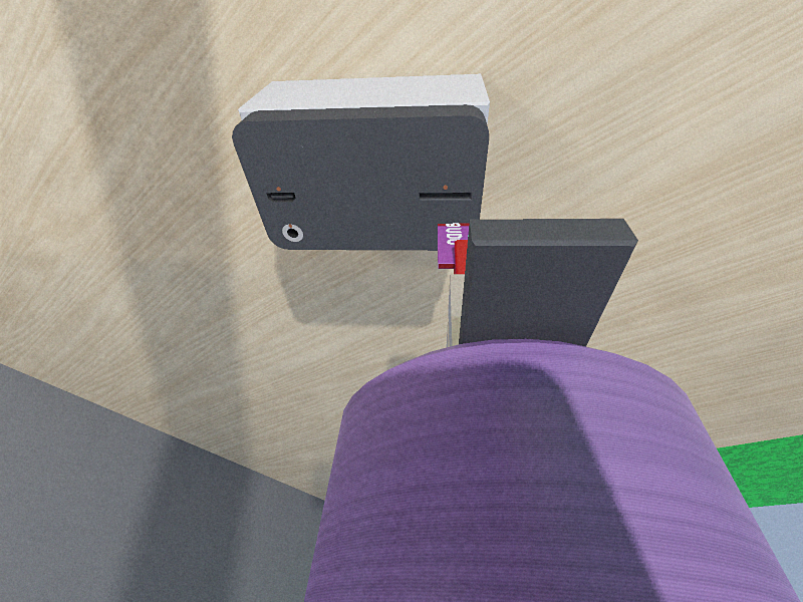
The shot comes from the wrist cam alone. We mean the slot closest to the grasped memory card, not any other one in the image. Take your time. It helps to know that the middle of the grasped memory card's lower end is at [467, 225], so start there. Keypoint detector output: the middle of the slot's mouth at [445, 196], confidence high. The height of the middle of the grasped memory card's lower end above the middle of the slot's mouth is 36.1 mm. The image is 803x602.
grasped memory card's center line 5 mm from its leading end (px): [468, 230]
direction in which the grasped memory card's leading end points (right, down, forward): [0.07, -0.58, 0.81]
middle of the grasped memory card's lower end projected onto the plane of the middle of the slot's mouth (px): [463, 183]
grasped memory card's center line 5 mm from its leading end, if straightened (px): [468, 232]
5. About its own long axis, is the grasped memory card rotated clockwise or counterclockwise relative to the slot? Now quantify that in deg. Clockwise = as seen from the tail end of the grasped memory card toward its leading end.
0.3° counterclockwise
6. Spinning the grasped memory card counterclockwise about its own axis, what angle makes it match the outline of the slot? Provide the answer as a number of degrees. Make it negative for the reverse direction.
-0.3
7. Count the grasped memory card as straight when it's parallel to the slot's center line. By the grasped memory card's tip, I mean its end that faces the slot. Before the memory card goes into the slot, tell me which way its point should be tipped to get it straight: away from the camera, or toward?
Toward
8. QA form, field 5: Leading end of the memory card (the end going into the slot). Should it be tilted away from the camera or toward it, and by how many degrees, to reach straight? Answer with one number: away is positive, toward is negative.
-8.7°
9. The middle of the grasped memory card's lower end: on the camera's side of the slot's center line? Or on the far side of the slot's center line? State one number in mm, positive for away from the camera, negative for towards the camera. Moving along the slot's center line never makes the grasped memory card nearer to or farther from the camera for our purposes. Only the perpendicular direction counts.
-5.9
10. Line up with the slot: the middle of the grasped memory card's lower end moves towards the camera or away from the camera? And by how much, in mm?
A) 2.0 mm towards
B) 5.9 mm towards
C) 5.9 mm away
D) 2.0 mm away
C
